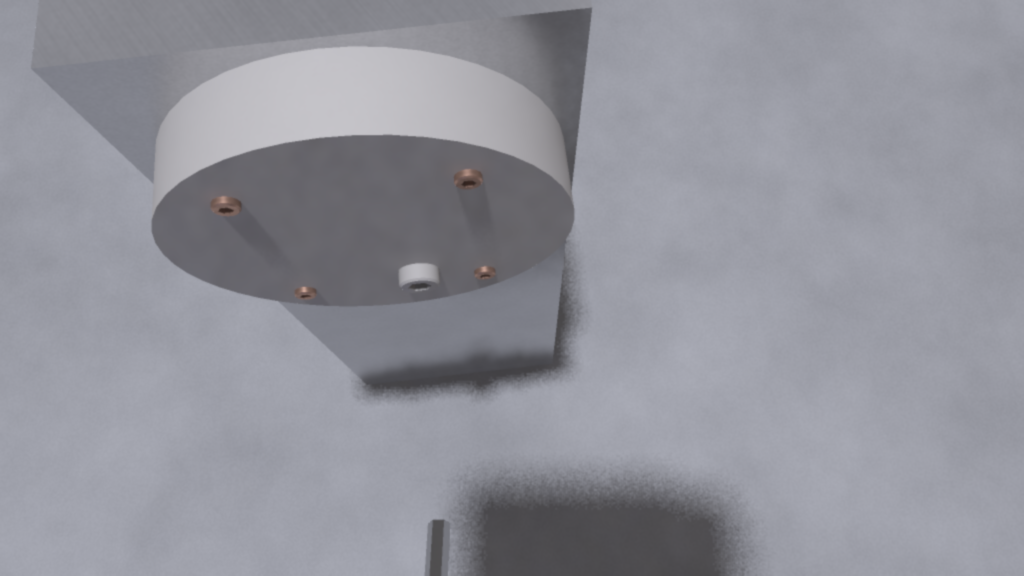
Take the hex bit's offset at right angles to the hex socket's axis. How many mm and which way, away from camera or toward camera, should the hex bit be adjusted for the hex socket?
8.0 mm toward the camera.
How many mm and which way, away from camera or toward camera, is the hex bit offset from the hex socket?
8.0 mm away from the camera.
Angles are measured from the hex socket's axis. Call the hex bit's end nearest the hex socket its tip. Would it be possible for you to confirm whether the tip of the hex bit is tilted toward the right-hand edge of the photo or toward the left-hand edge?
It is tilted toward the right-hand edge.
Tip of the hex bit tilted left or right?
Right
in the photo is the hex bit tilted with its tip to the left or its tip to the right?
right
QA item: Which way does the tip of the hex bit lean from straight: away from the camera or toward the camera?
The tip leans 15° away from the camera.
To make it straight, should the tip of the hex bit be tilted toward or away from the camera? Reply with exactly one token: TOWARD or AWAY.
TOWARD
